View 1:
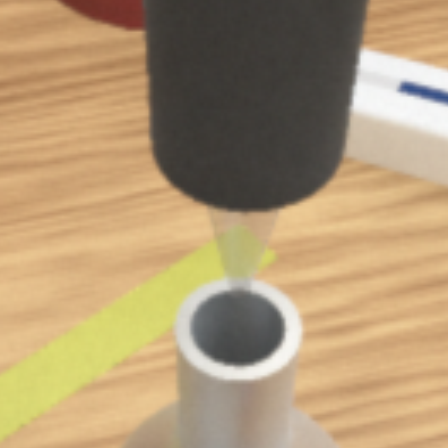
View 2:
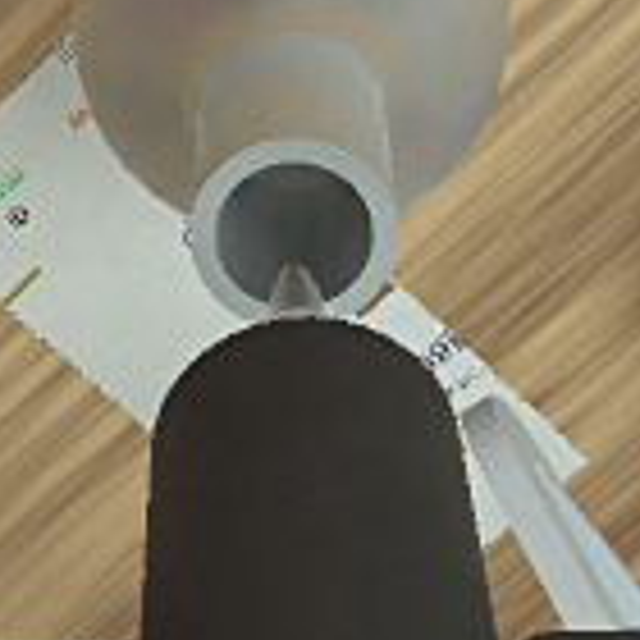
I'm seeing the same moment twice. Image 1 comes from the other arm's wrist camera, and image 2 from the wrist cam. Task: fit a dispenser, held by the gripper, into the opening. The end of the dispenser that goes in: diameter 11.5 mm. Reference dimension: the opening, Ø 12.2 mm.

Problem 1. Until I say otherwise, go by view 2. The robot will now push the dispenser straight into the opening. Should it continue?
Yes. It's lined up and straight, so slide it straight in.
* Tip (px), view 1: [239, 290]
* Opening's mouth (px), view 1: [237, 327]
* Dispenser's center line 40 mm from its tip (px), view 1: [253, 24]
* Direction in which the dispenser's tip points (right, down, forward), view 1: [0.05, 0.57, 0.82]
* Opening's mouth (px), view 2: [294, 236]
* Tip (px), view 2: [294, 278]
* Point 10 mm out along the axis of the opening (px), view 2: [294, 290]
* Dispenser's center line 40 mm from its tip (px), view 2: [313, 580]
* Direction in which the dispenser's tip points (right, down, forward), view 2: [-0.02, -0.41, 0.91]
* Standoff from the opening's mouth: 8 mm
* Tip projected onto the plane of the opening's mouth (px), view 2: [294, 237]
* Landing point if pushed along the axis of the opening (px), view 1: [237, 328]
